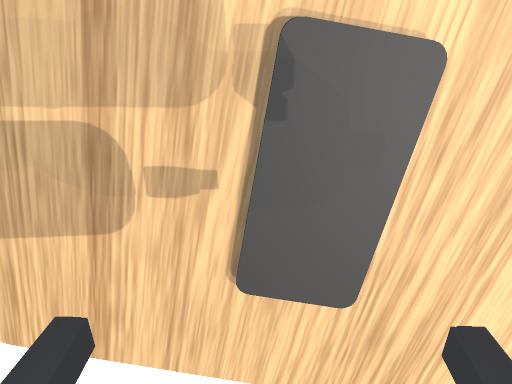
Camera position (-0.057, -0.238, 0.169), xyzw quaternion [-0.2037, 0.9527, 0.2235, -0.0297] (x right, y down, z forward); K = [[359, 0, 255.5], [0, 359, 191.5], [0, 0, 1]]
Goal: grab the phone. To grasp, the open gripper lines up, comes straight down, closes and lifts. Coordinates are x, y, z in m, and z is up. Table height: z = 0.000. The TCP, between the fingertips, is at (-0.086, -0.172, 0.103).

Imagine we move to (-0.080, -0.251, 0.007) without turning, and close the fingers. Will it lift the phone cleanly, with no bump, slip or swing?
No
